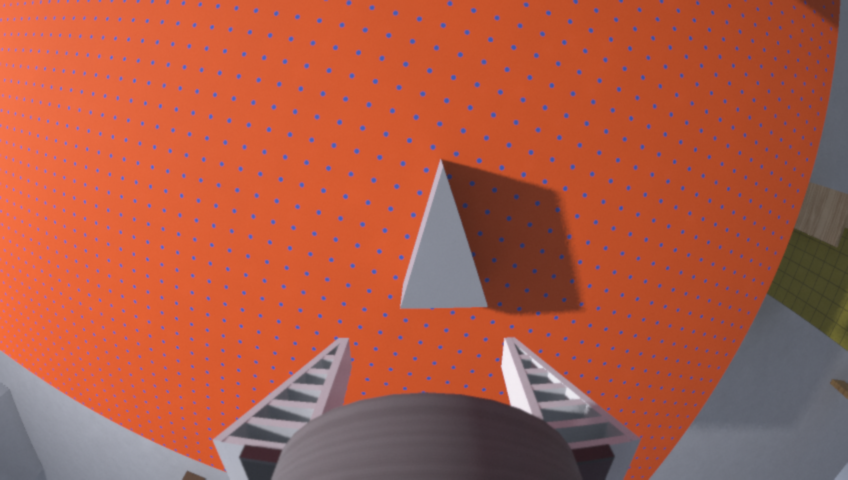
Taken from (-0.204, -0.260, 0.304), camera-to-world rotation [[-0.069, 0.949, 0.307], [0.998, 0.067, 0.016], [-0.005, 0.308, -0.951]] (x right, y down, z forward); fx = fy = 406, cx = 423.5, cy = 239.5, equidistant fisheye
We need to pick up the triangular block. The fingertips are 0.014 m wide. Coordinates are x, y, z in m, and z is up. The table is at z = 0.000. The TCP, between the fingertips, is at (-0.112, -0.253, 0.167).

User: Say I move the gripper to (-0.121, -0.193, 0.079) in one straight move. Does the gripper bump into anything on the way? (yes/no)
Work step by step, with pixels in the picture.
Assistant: Path of the gripper's tip: (426, 354) to (527, 262)
Height above the table: 0.167 m to 0.079 m
Nothing is in the way.
Answer: no
